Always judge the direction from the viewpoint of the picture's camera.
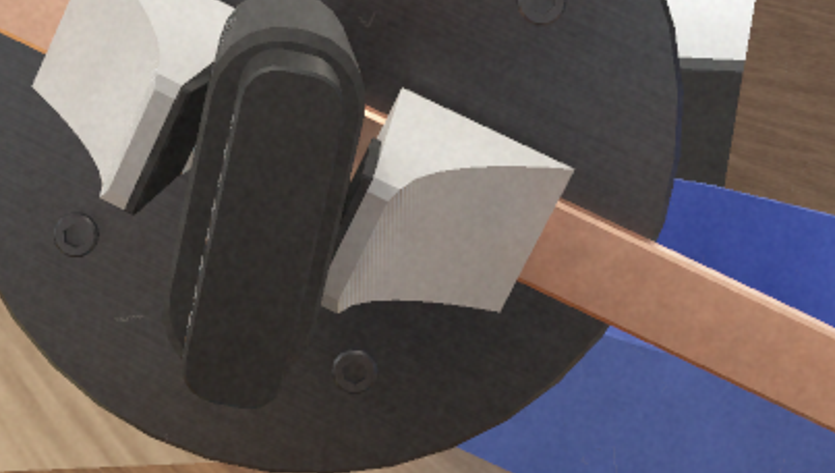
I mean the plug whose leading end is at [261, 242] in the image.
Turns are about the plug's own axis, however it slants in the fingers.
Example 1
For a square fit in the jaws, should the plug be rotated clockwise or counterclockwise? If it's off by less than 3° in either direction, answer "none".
clockwise

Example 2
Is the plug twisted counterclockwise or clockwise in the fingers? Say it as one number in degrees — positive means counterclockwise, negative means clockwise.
13
